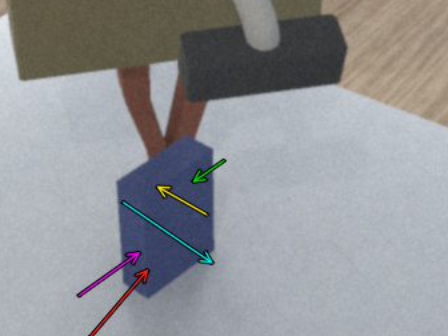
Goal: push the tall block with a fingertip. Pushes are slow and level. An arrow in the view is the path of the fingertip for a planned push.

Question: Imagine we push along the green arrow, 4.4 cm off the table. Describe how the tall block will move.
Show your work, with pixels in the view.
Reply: The push goes from [224, 160] to [194, 181].
In the view, it goes mostly left.
The center of mass is at [167, 217]. Projected to the push's height, it's at [166, 200].
The push's line passes through the center of mass.
Pushing left, through the center of mass, slides it with almost no turn.
Answer: It slides along with almost no turn.
